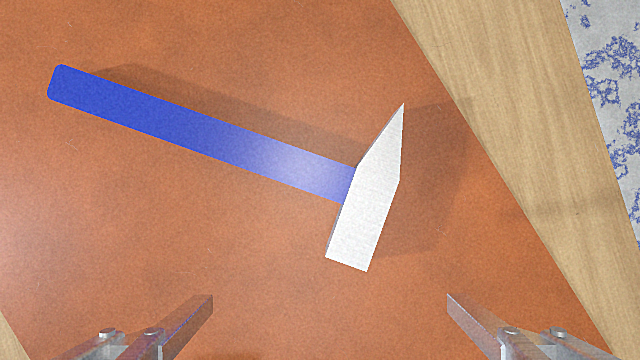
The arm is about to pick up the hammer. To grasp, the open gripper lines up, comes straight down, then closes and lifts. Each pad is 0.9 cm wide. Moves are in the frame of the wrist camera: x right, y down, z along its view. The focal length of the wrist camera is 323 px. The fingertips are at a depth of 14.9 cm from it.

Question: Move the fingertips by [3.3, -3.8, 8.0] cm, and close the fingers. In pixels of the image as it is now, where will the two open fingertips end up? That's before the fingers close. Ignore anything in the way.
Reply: [296, 207] and [449, 205]

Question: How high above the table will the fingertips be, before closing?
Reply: 1.7 cm

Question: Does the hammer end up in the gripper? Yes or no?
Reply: Yes

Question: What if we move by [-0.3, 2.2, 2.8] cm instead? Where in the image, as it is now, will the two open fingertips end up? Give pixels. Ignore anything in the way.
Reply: [223, 324] and [420, 324]

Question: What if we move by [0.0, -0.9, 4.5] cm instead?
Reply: [237, 261] and [417, 260]

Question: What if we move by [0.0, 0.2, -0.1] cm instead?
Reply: [212, 308] and [447, 307]
